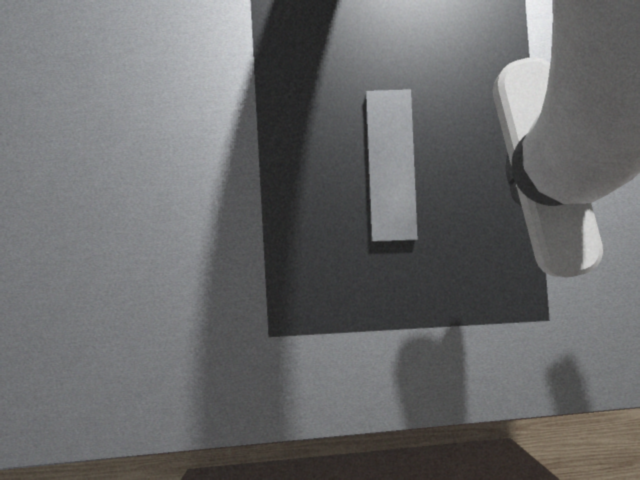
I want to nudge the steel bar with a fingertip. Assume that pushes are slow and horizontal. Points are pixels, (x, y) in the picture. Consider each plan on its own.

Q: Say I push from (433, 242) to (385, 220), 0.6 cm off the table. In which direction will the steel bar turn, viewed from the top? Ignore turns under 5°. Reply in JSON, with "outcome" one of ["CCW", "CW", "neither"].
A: {"outcome": "CW"}

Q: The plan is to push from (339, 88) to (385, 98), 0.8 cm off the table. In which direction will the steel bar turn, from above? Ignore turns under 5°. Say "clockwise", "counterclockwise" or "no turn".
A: clockwise

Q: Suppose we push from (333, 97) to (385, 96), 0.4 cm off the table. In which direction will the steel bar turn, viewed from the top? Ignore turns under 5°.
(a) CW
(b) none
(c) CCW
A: a

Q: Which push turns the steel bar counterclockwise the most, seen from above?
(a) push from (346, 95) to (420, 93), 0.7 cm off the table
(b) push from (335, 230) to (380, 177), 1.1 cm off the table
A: (b)

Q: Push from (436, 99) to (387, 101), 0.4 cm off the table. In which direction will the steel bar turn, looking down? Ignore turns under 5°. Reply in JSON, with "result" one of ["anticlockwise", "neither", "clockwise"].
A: {"result": "anticlockwise"}

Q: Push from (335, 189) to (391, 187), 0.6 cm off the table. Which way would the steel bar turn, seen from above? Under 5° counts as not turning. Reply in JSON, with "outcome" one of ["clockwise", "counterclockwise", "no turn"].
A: {"outcome": "counterclockwise"}

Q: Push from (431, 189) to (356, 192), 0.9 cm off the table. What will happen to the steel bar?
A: It slides, and turns clockwise by about 45° (seen from above).
